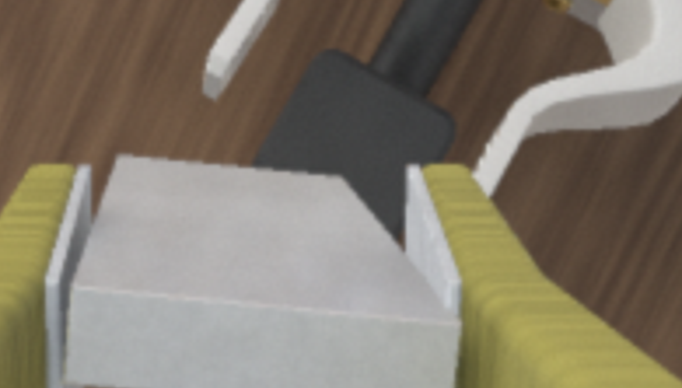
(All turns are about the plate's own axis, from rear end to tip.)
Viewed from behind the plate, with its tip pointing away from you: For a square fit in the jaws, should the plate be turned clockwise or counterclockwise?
counterclockwise
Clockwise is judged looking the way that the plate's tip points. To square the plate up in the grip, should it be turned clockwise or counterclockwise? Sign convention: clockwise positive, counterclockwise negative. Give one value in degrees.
-6
